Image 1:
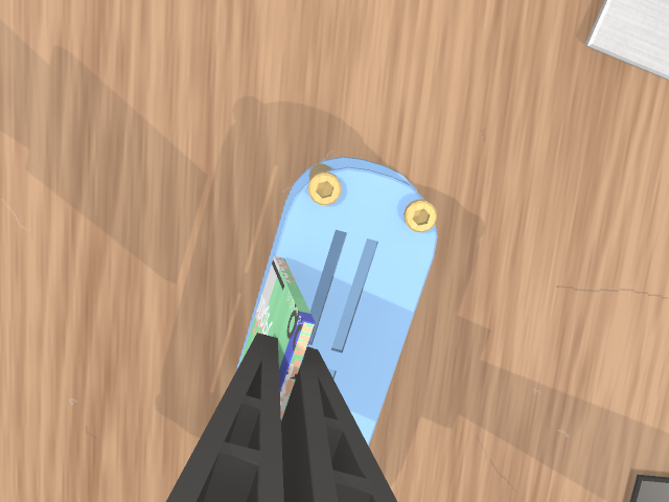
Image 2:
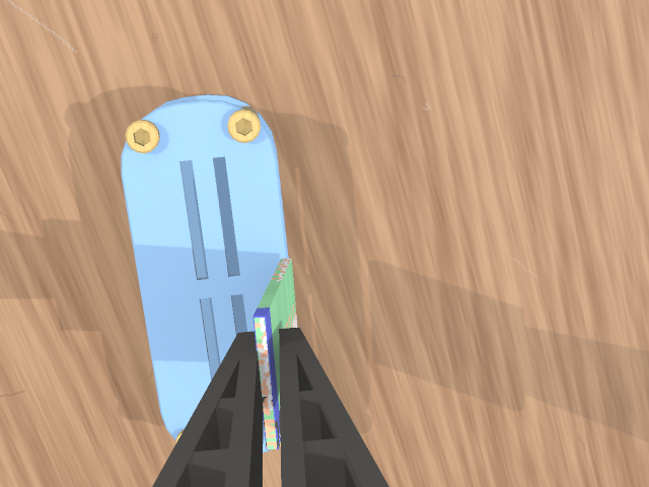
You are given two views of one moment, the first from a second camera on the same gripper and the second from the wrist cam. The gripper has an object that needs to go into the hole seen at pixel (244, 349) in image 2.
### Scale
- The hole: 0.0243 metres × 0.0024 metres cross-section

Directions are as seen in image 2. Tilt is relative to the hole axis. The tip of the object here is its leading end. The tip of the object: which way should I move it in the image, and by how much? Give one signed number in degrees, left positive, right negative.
9°
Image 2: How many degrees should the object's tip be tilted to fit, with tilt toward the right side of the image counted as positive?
-9°
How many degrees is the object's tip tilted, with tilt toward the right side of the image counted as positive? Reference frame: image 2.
9°
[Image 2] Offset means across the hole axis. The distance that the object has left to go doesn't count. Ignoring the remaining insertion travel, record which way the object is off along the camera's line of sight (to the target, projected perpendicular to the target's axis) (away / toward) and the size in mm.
Toward, 8.7 mm
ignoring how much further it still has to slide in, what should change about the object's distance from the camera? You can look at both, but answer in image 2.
make it farther
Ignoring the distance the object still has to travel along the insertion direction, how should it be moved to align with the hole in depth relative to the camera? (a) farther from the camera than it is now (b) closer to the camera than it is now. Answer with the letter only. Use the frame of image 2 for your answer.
a
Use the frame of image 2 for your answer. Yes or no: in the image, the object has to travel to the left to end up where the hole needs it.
Yes
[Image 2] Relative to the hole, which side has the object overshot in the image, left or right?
Right
